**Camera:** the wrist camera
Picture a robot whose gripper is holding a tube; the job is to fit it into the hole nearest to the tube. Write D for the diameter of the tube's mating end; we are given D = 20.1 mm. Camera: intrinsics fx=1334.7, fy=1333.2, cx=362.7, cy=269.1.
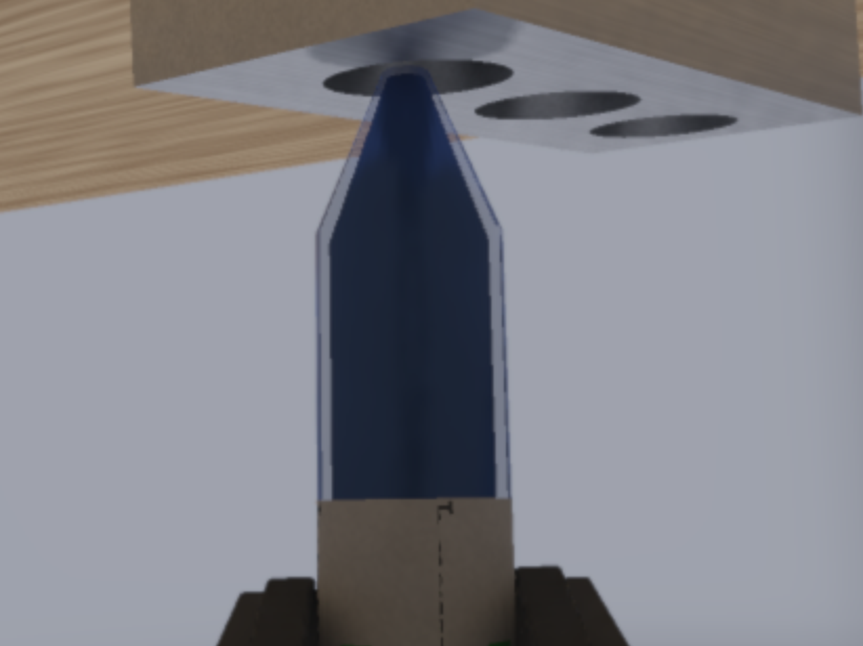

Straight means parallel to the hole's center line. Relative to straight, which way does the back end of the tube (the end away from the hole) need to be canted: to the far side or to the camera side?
Far side

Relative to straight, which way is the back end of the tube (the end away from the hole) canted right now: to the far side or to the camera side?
Camera side

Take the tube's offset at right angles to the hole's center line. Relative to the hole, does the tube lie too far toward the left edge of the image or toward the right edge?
It lies too far toward the left edge.

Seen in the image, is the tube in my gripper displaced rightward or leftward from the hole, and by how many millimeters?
Leftward, 1.3 mm

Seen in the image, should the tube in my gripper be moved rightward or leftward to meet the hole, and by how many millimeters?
Rightward, 1.3 mm

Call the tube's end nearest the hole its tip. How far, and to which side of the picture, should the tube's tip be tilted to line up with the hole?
2° to the left

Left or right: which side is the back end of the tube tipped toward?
Left

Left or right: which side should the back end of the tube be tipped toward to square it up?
Right

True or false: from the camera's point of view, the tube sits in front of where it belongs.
True

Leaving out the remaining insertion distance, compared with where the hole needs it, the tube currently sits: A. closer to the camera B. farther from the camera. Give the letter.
A

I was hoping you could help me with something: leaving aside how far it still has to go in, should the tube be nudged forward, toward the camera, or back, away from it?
back
